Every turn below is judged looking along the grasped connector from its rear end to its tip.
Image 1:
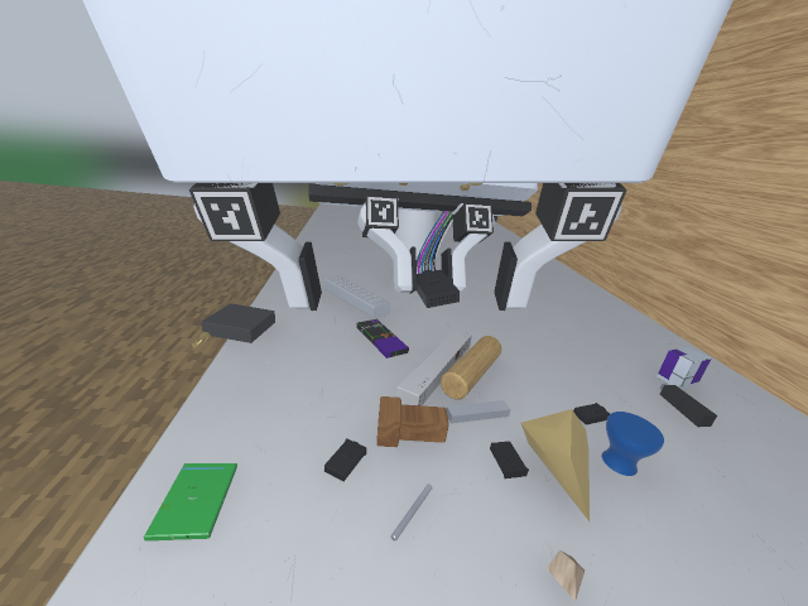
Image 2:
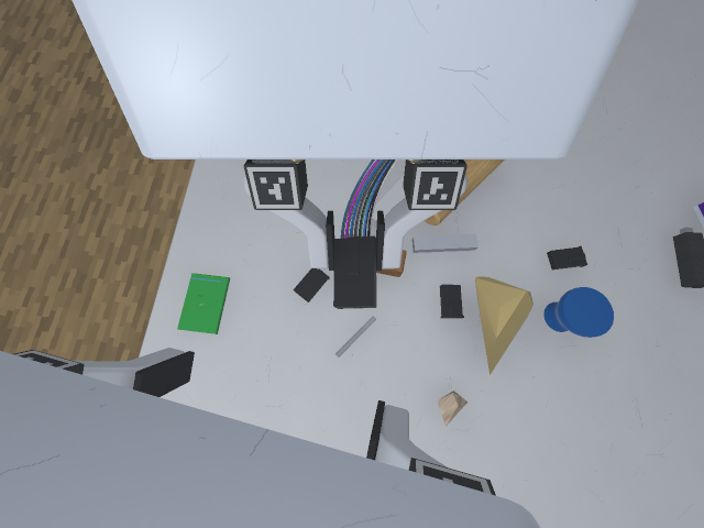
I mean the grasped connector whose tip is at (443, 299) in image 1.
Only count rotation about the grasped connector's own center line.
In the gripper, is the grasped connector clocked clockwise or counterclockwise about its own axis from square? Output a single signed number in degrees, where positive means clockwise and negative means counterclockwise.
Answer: +12
